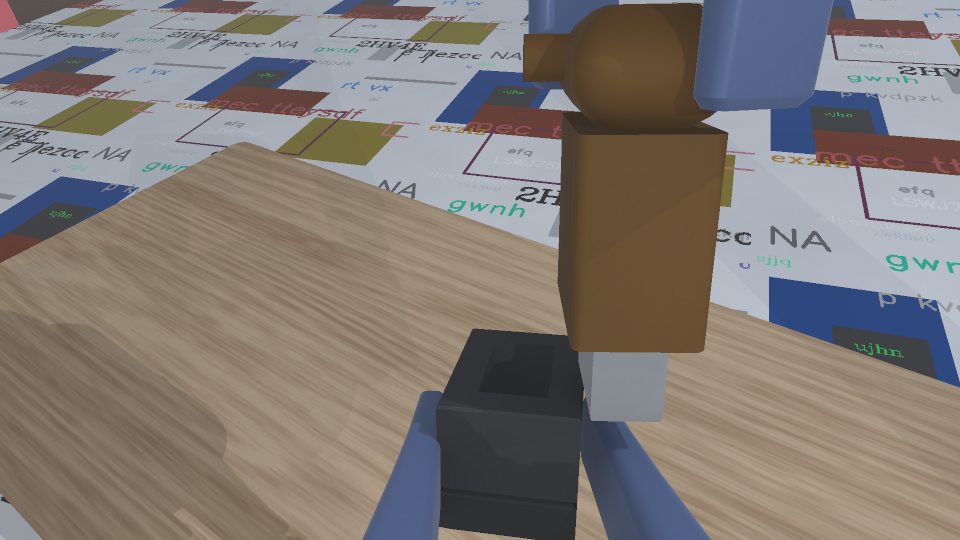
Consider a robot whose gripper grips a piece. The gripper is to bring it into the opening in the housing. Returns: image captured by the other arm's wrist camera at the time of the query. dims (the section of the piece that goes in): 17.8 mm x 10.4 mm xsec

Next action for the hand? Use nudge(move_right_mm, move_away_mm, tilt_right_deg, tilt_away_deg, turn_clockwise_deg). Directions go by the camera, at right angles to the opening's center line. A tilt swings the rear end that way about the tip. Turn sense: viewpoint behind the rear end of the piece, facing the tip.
nudge(-16.0, 6.4, 1, 0, 8)

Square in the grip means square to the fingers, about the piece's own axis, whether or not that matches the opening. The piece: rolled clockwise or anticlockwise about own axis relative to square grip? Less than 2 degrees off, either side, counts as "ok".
Clockwise
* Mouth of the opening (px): [519, 367]
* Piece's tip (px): [616, 392]
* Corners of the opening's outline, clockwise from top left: [495, 341], [555, 346], [547, 397], [477, 391]
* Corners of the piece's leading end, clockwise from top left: [579, 366], [638, 367], [659, 422], [591, 421]
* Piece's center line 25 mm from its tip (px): [626, 240]
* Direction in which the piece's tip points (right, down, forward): [0.01, 0.94, 0.33]
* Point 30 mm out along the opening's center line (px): [523, 194]
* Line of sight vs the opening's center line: 62 degrees
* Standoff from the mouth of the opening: 0.2 mm
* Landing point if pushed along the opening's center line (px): [616, 393]
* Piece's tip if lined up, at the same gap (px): [519, 366]
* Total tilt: 1 degree
